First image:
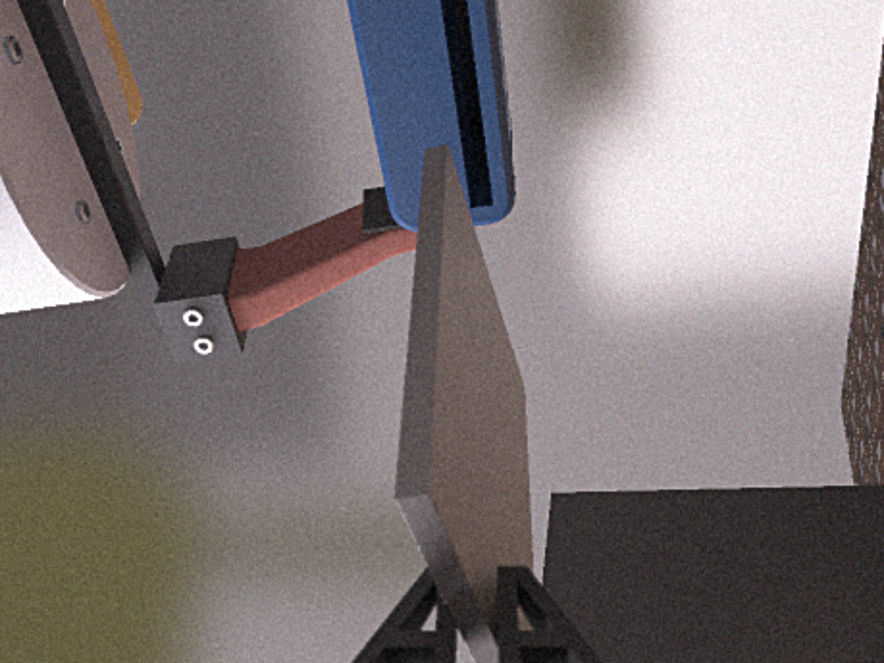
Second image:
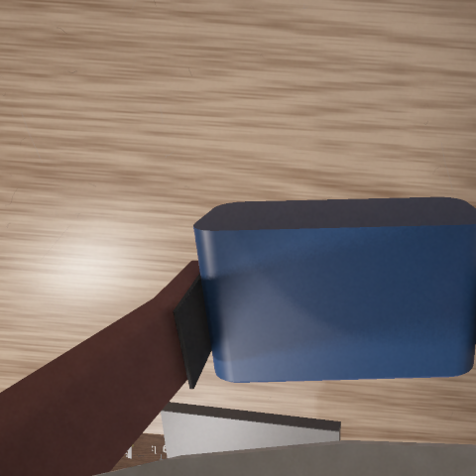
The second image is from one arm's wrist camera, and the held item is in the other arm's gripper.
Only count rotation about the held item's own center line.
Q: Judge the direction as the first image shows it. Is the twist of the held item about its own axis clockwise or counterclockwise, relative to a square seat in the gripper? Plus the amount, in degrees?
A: Counterclockwise, 15.6°

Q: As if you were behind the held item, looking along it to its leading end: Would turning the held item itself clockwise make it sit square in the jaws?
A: Yes
